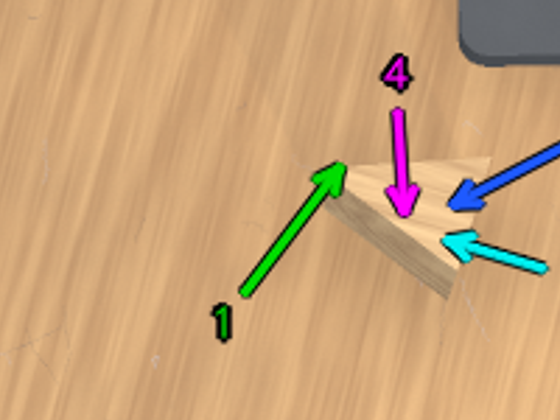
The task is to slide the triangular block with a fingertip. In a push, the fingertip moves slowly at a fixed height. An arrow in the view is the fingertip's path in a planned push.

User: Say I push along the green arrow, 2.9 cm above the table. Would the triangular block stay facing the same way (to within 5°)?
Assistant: No.
